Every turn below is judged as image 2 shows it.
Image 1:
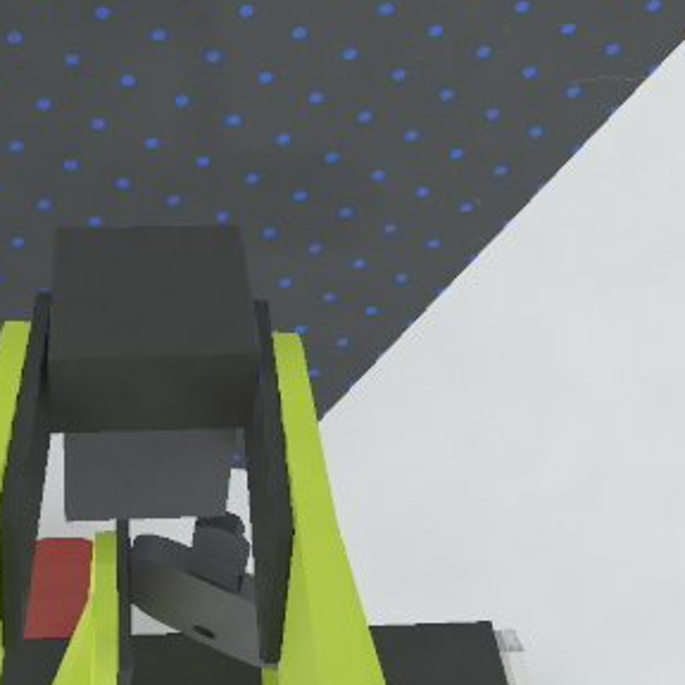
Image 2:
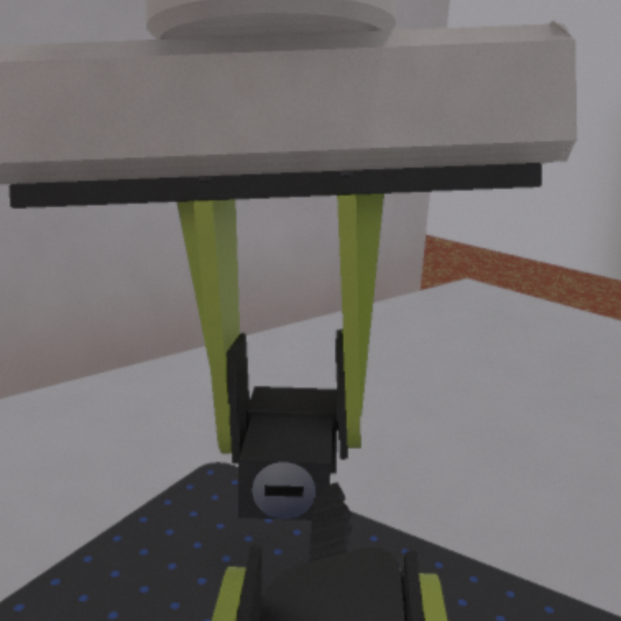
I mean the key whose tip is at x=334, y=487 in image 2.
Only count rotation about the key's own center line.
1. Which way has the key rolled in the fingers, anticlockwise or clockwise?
Anticlockwise
